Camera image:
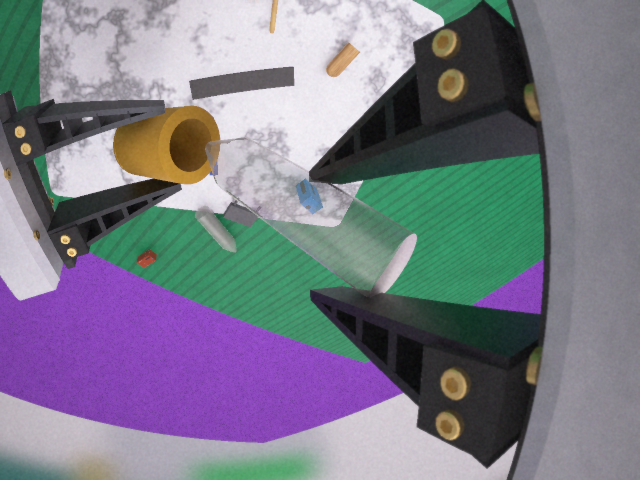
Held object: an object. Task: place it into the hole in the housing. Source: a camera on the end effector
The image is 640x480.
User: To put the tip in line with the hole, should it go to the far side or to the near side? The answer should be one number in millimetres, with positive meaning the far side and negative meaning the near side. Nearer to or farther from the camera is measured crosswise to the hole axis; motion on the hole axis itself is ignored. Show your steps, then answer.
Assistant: Tip at (210, 147), hole at (191, 145)
Gap along the axis ≈ 6.9 mm
Pushed straight in, it lands at (201, 146)
Its miss has a component of 9.8 px to the far side
Scale that way ≈ 1.68 px/mm
Offset = 9.8 / 1.68 = 5.8 mm
Answer: -5.8
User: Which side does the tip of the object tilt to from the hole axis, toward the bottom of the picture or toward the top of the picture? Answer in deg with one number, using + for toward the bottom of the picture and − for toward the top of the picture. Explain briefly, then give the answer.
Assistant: Tip at (210, 147)
50 mm back along its center line: (285, 195)
If it were straight, that would be at (303, 156)
The difference has a component of 40.9 px toward the bottom of the picture
At about 2.8 px/mm, that's 40.9 / 2.8 = 14.6 mm
Its rear end leans asin(14.6 / 50) = 17° that way, so its tip points toward the top of the picture
Answer: -17
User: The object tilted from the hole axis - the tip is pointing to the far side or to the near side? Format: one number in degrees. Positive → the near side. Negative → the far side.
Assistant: -6
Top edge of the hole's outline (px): (194, 118)
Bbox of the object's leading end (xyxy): [205, 141, 216, 153]
